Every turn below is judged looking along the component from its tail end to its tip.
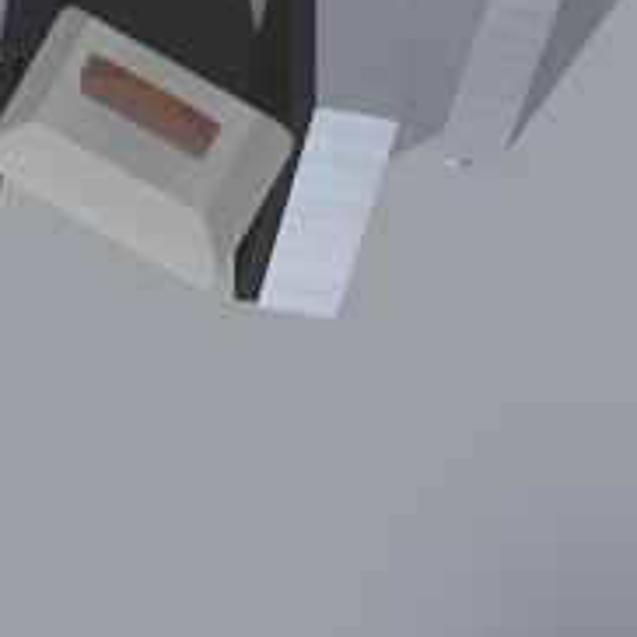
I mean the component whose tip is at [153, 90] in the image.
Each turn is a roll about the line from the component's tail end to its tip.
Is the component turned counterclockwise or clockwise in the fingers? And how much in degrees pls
Counterclockwise, 20°
